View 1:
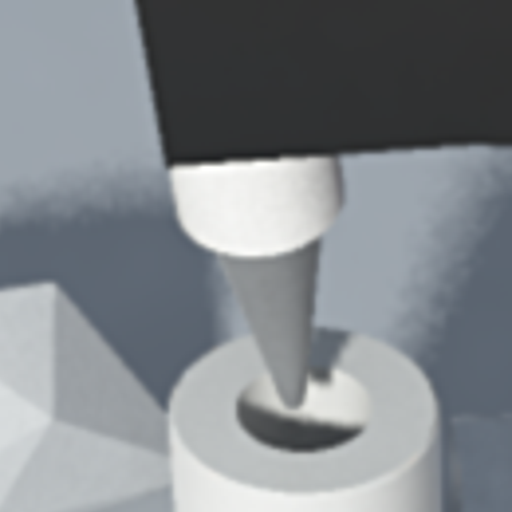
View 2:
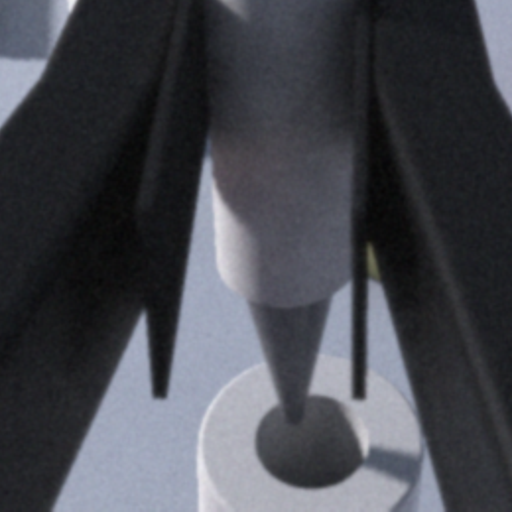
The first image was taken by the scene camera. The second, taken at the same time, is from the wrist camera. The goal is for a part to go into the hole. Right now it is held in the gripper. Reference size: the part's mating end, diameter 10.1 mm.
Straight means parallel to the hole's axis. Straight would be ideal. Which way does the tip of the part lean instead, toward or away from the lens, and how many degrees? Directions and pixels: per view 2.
Toward the lens, 5°
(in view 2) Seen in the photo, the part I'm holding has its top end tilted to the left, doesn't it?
Yes
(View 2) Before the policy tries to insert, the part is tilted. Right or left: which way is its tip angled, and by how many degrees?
Right, 3 degrees
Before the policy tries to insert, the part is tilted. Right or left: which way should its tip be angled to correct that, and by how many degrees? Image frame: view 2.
Left, 3 degrees
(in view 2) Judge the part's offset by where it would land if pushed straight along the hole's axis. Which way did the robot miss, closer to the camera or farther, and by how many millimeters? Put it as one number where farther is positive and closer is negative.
+1.0 mm
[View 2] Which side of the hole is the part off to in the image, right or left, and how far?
Left, 2.0 mm
